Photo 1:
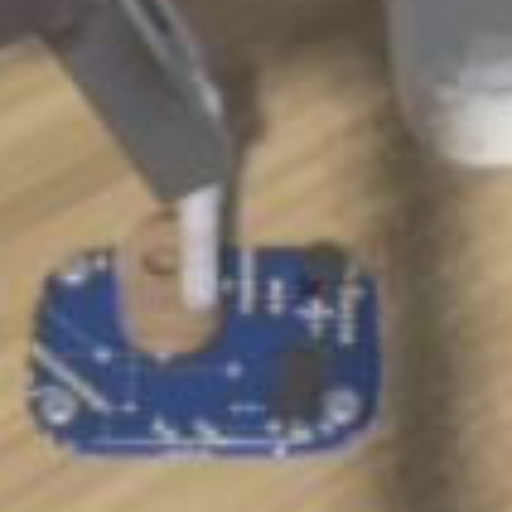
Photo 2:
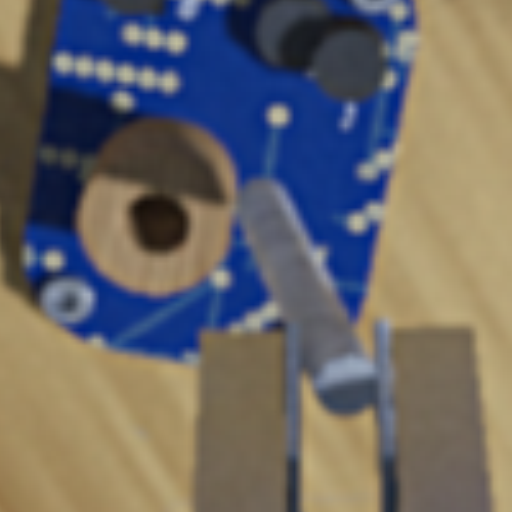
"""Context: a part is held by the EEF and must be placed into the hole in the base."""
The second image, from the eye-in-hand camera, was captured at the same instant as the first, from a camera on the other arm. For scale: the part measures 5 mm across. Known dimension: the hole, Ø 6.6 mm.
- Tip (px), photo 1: [199, 291]
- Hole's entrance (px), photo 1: [165, 258]
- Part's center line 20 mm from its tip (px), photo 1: [199, 210]
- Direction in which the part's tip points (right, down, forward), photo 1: [-0.06, 0.57, 0.82]
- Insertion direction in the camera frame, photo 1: [-0.02, 0.70, 0.72]
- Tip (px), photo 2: [260, 203]
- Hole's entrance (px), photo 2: [155, 224]
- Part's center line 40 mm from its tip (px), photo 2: [335, 361]
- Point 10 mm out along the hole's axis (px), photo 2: [147, 259]
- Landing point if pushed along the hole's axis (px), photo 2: [260, 191]
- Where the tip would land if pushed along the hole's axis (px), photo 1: [200, 309]

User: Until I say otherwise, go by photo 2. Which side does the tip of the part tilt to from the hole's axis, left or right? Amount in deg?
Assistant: Left, 9 deg

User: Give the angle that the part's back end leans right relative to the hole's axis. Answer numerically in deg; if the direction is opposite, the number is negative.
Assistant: +9

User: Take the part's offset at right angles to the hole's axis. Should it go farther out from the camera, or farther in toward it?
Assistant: Farther out from the camera, 5.0 mm.

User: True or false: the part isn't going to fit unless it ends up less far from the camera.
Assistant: False

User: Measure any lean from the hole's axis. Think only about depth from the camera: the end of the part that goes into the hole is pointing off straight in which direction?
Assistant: Away from the camera

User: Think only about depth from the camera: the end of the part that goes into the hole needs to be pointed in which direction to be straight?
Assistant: Toward the camera

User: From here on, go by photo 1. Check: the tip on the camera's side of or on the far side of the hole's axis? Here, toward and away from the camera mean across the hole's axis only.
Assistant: Camera's side

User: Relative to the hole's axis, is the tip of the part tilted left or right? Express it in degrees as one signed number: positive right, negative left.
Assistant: -1

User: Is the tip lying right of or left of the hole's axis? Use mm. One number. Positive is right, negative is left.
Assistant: +4.4
